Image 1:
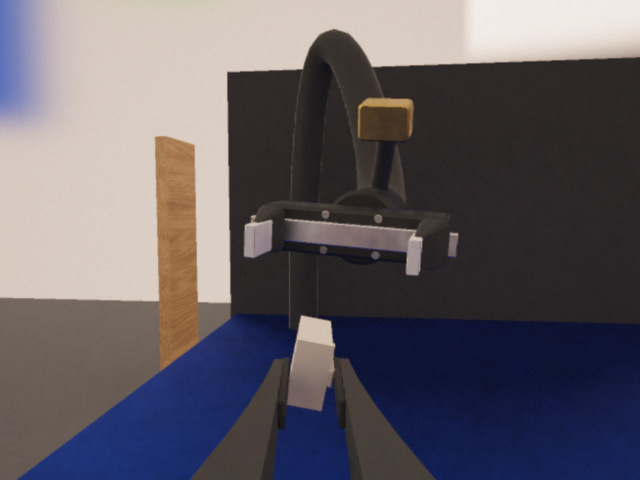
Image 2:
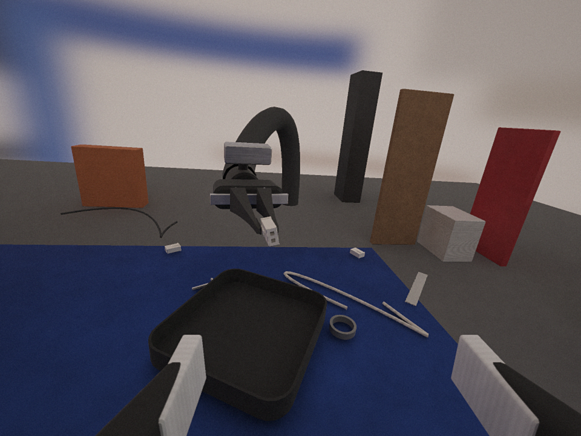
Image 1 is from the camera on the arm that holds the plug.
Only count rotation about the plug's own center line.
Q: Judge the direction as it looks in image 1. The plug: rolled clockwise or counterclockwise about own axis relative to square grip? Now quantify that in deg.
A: Clockwise, 11°
